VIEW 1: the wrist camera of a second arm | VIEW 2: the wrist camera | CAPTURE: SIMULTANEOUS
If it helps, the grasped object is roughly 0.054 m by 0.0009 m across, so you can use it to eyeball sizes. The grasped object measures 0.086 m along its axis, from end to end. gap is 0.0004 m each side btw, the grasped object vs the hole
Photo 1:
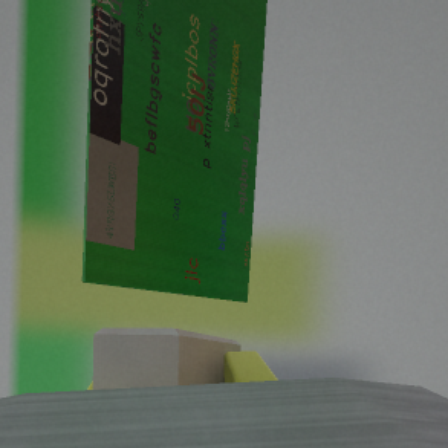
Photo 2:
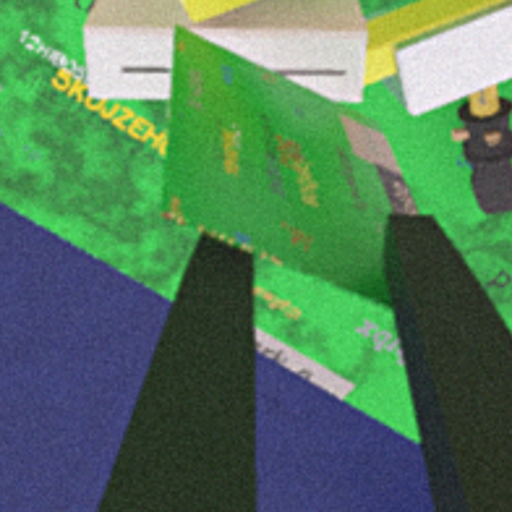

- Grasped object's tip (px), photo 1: (179, 294)
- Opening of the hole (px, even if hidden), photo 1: (179, 335)
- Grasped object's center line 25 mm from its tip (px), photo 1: (184, 187)
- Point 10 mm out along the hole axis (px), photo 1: (180, 297)
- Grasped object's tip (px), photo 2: (279, 75)
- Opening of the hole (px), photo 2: (233, 71)
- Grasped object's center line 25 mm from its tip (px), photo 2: (289, 118)
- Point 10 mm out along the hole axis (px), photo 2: (232, 88)
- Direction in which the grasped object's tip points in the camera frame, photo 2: [-0.04, -0.47, 0.88]
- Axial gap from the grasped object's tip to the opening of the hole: 9.4 mm
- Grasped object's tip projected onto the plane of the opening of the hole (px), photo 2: (278, 59)
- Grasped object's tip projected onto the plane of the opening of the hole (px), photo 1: (178, 333)

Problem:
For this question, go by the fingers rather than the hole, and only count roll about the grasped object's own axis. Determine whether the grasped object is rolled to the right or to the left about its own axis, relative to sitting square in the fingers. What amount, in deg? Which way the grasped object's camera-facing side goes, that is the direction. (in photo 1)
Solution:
27° left

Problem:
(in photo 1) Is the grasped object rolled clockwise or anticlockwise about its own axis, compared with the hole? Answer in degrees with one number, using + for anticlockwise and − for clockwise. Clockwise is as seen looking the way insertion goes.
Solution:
-27

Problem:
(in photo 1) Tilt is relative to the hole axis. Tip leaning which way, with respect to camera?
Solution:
Away from the camera.

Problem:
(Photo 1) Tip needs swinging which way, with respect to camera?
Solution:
Toward the camera.

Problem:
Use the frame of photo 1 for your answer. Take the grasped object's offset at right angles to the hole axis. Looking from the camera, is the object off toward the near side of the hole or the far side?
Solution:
Near side

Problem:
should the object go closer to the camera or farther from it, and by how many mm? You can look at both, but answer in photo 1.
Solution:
farther from the camera, 11.2 mm
